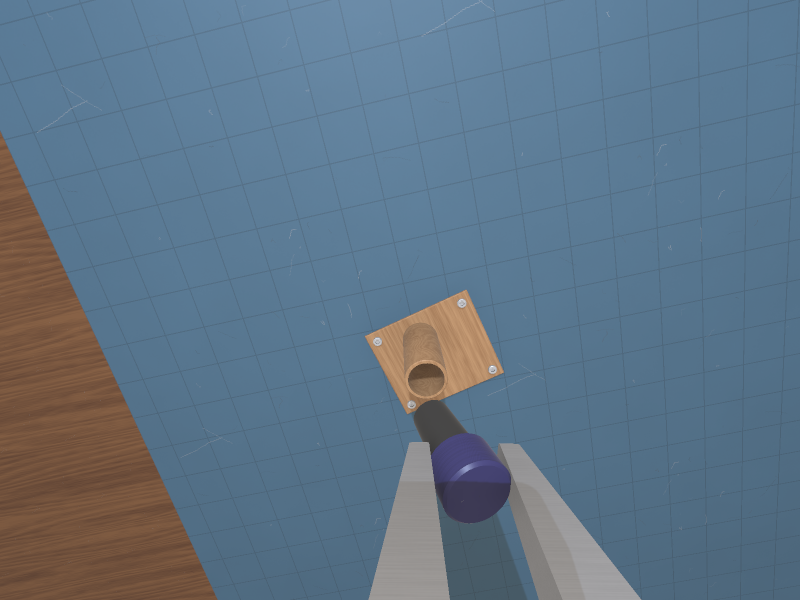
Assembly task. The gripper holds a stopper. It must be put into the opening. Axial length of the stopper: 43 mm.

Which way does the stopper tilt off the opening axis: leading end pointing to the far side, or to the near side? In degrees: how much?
2 degrees to the near side
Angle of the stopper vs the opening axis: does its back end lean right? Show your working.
Leading end at (431, 416)
30 mm back along its center line: (461, 466)
If it were straight, that would be at (439, 468)
The difference has a component of 23.1 px right
At about 3.12 px/mm, that's 23.1 / 3.12 = 7.4 mm
Its back end leans asin(7.4 / 30) = 14° that way, so its leading end points left
Answer: Yes
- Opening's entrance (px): (426, 380)
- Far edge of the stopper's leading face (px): (433, 432)
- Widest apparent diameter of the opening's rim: 37 px
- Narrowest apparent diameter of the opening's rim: 33 px
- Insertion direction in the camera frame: [-0.01, -0.29, 0.96]
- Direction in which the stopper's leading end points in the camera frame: [-0.26, -0.28, 0.92]
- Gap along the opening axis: 30.2 mm
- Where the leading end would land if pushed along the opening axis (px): (426, 379)
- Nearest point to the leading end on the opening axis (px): (431, 416)
